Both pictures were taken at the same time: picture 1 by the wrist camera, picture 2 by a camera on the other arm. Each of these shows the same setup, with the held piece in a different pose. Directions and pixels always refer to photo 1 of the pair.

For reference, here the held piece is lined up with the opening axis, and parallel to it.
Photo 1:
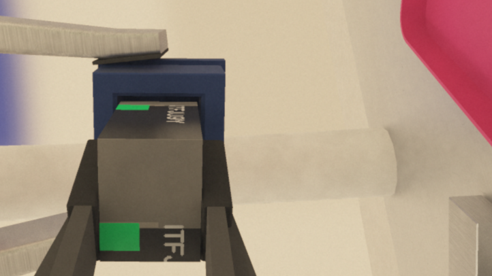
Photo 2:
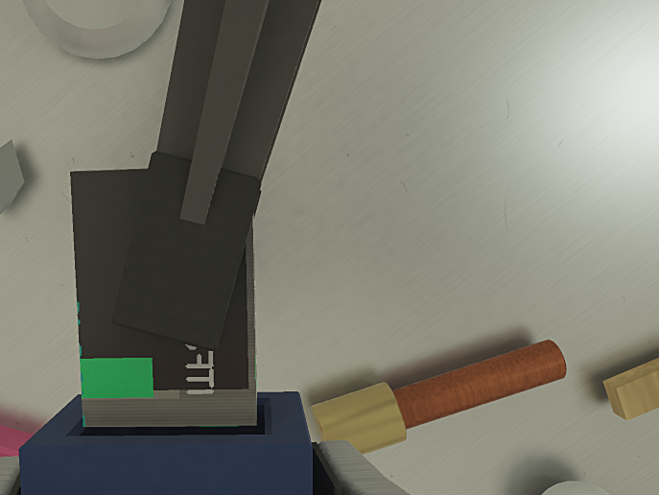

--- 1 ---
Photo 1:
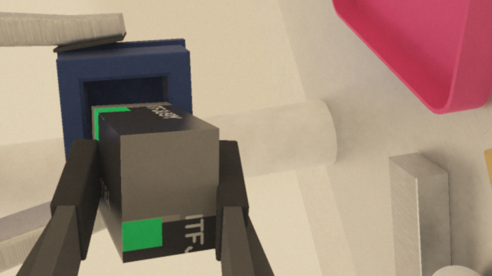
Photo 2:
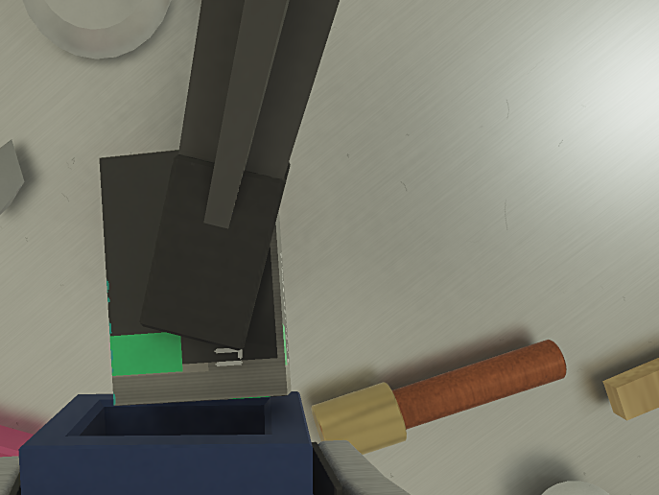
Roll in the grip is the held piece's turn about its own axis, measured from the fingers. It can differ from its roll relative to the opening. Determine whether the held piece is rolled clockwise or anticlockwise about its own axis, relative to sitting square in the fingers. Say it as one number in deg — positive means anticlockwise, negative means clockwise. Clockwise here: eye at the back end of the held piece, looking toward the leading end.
0.8
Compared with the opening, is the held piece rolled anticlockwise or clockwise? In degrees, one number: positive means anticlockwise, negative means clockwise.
-3.3
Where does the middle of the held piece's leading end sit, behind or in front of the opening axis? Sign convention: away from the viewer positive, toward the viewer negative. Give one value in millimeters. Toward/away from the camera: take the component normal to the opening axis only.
5.2
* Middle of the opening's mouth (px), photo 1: [129, 129]
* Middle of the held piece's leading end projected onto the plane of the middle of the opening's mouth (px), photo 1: [130, 147]
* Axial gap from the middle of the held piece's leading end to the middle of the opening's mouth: 2.7 mm
